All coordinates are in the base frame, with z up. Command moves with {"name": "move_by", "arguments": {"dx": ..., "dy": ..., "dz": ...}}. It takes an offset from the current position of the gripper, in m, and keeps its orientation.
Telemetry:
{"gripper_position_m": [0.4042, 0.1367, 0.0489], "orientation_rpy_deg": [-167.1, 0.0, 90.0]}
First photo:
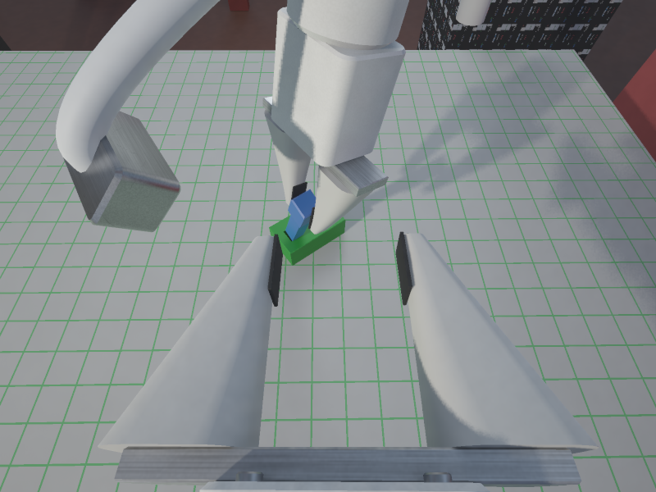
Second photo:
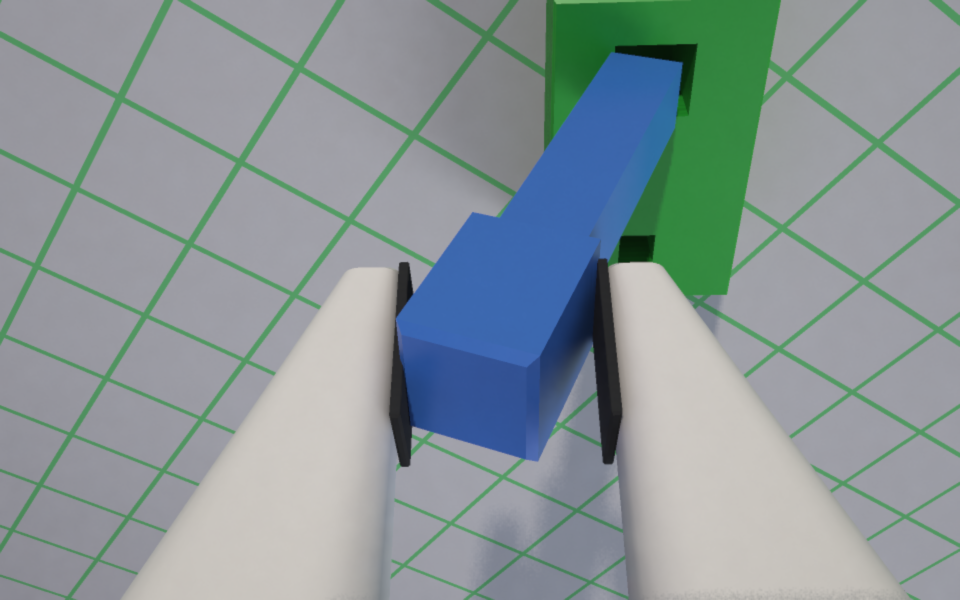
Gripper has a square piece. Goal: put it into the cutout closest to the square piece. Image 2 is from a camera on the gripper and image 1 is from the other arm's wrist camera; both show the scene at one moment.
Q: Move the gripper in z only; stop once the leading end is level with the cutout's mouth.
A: {"name": "move_by", "arguments": {"dx": 0.0000, "dy": 0.0000, "dz": -0.0021}}

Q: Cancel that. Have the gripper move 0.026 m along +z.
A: {"name": "move_by", "arguments": {"dx": 0.0000, "dy": 0.0000, "dz": 0.0260}}
